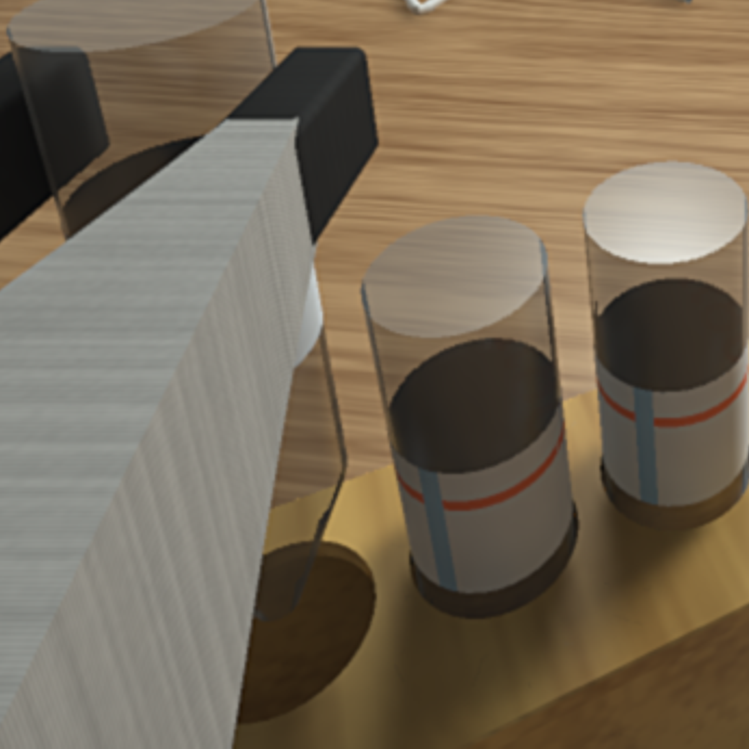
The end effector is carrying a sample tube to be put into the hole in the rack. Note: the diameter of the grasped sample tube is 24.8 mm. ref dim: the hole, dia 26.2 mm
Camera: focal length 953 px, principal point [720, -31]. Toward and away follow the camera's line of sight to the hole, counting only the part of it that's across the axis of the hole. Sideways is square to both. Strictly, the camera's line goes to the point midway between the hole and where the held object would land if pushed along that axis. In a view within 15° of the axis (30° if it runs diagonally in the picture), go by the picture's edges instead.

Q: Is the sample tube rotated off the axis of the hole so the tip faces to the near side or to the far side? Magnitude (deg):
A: near side, 1 deg
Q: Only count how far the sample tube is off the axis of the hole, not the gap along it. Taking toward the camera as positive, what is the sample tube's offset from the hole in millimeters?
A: -2 mm
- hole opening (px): [281, 624]
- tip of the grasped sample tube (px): [277, 600]
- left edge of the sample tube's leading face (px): [255, 612]
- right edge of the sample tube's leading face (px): [300, 589]
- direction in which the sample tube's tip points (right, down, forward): [0.00, 0.94, 0.35]
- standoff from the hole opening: 2 mm
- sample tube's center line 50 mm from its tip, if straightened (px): [202, 334]
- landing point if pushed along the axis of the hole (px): [280, 609]
